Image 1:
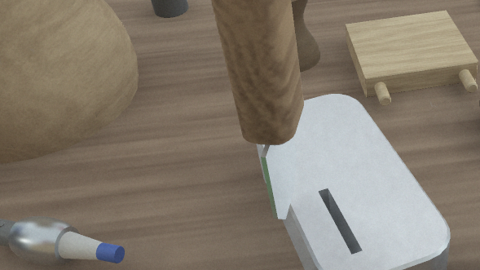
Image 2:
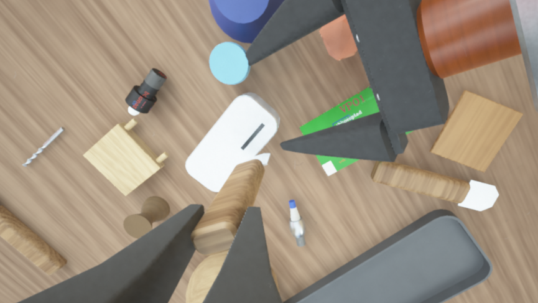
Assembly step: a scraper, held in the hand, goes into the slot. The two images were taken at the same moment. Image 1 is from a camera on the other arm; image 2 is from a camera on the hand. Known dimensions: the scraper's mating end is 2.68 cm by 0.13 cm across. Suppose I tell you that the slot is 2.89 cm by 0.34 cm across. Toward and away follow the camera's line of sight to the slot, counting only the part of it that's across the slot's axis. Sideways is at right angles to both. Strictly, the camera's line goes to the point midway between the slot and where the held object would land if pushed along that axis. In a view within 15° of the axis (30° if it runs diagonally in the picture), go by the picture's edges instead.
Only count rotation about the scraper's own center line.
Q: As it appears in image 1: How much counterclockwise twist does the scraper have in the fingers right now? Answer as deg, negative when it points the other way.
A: 20
